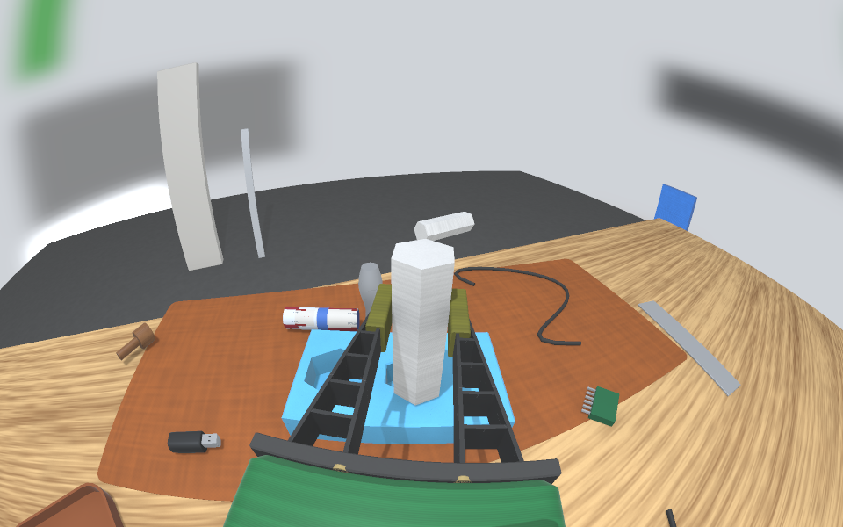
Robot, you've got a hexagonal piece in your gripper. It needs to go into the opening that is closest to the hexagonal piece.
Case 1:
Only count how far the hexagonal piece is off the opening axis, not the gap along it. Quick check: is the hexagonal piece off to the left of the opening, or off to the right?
It's off to the right.
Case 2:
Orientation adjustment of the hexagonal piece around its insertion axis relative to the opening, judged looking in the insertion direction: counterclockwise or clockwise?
counterclockwise
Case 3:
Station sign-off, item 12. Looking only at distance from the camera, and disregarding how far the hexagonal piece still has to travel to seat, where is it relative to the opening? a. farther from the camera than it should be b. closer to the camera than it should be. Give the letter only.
b
